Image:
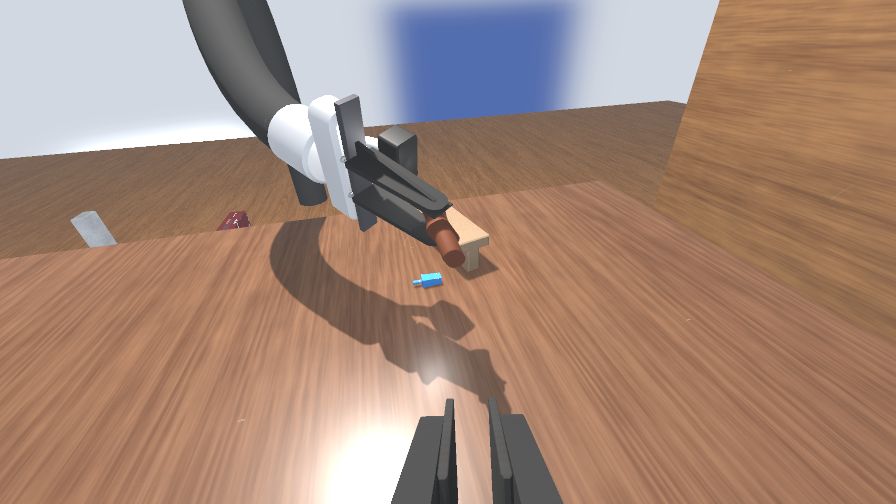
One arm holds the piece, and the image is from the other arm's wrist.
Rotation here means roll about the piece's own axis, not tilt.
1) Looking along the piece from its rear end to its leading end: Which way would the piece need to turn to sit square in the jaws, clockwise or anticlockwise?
anticlockwise

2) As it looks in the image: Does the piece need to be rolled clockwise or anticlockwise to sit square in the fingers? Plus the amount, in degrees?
29 degrees clockwise

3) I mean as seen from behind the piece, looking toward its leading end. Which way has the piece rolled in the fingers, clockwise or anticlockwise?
clockwise
